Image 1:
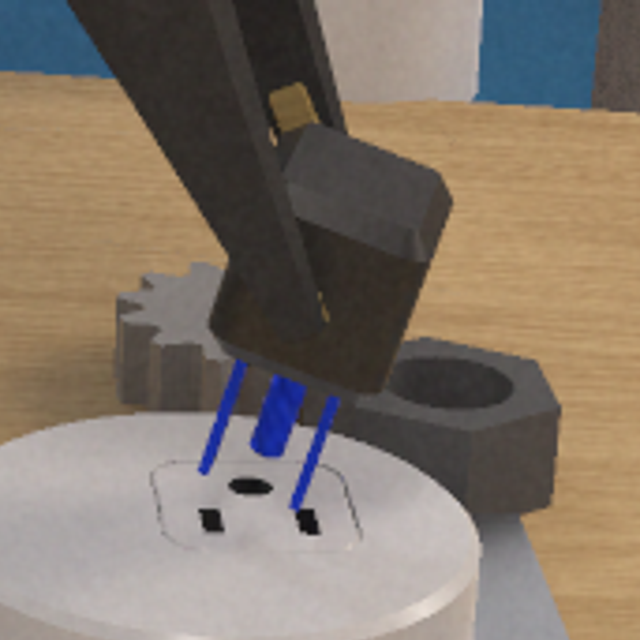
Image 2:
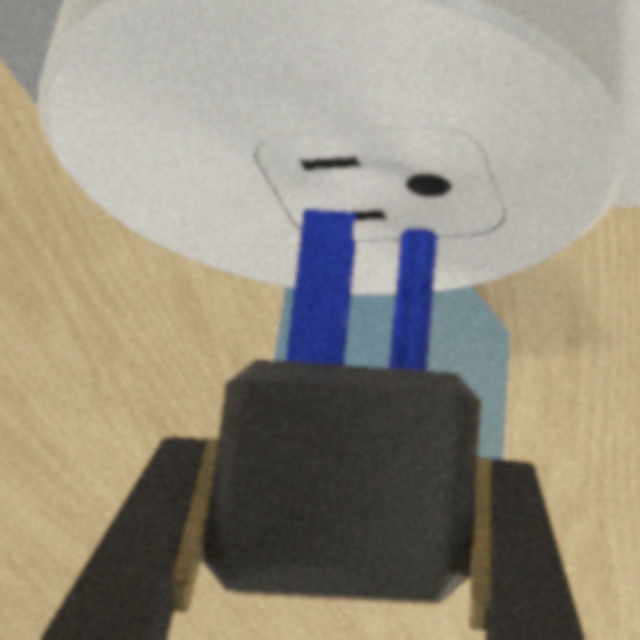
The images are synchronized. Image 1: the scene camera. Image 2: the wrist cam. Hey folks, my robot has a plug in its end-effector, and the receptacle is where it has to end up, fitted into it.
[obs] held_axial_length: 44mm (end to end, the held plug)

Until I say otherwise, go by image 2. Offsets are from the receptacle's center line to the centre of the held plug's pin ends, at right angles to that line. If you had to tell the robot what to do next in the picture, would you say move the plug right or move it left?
I'd say move it right.
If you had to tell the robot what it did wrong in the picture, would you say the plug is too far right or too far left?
I'd say it's too far left.
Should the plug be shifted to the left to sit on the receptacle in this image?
No
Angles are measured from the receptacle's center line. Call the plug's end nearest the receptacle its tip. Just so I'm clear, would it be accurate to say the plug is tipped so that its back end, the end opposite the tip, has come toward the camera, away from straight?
No
